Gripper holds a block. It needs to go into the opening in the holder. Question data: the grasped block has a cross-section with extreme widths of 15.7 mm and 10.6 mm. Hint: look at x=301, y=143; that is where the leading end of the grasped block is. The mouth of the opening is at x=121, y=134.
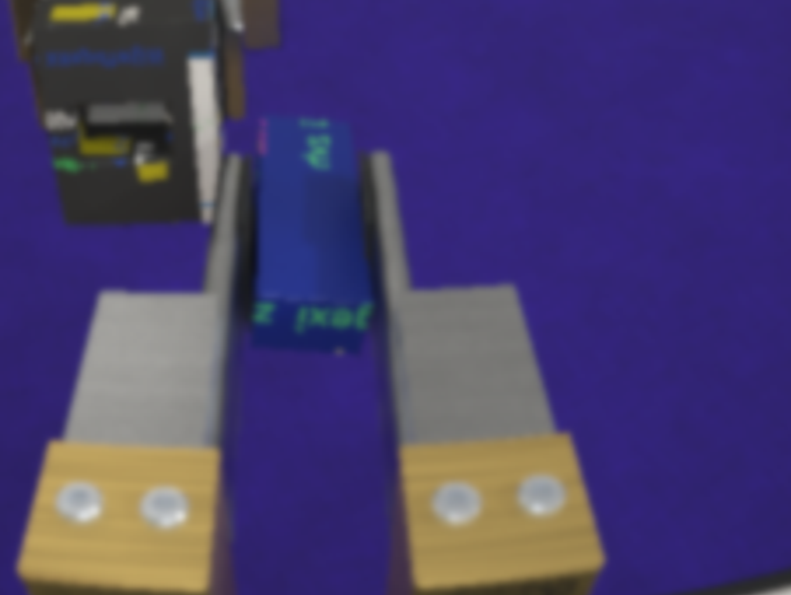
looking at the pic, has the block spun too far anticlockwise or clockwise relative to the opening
clockwise

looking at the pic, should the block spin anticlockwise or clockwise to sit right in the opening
anticlockwise

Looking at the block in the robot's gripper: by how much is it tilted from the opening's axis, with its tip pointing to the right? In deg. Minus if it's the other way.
+4

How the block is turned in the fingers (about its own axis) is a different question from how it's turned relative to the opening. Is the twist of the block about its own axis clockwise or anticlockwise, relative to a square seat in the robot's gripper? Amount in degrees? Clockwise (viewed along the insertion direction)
Clockwise, 8 deg

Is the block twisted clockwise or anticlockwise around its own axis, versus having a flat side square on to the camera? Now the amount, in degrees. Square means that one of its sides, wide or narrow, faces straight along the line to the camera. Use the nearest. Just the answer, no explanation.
Clockwise, 10 deg

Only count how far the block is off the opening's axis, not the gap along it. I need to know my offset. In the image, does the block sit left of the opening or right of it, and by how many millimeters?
Right of it, 32.6 mm

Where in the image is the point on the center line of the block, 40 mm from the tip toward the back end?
x=308, y=295

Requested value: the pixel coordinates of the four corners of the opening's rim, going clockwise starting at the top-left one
x=71, y=109, x=163, y=105, x=169, y=158, x=80, y=161

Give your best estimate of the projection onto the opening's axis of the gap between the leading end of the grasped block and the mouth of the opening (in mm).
2.2 mm

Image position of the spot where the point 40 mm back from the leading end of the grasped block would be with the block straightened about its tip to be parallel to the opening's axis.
x=326, y=294

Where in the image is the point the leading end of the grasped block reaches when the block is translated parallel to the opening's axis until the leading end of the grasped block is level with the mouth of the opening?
x=300, y=136

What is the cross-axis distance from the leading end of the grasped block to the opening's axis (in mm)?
32.6 mm
